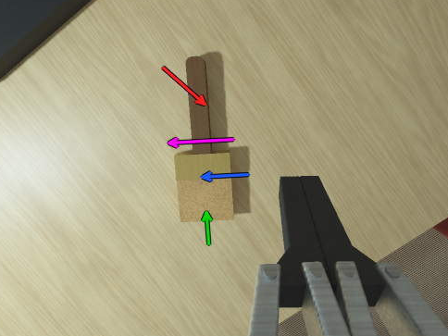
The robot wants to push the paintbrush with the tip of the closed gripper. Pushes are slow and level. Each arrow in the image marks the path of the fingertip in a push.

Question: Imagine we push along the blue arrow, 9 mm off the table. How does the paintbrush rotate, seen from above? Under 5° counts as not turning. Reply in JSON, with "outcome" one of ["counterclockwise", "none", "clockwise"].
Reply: {"outcome": "clockwise"}
